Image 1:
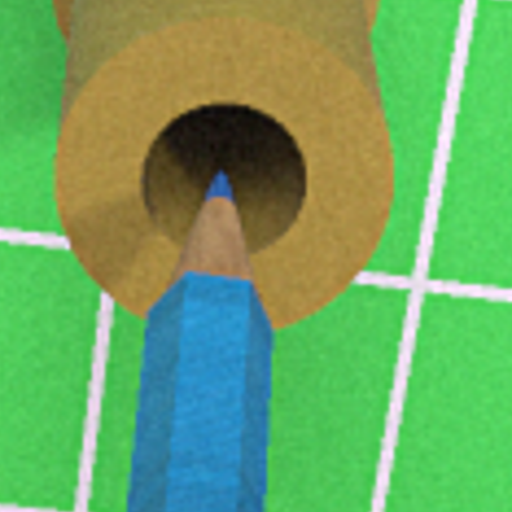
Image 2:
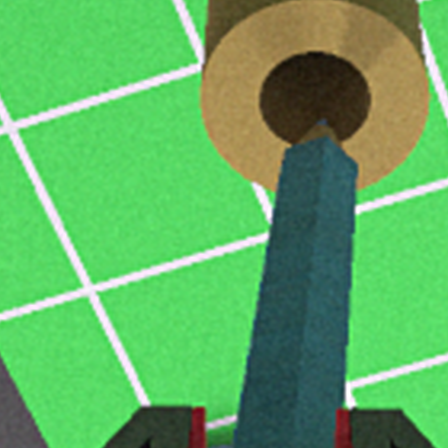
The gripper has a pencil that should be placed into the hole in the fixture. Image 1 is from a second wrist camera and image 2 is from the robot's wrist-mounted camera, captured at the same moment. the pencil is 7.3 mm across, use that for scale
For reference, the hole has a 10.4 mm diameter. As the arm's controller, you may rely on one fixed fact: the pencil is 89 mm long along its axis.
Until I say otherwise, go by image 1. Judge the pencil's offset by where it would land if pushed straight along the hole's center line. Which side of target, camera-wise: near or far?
Near.

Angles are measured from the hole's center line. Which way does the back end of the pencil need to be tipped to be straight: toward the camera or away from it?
The back end needs to be tipped toward the camera.

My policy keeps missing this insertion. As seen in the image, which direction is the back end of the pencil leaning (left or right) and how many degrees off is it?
Left, 4 degrees

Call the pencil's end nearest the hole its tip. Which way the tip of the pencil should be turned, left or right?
It should be turned to the left.

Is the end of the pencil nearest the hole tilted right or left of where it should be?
right
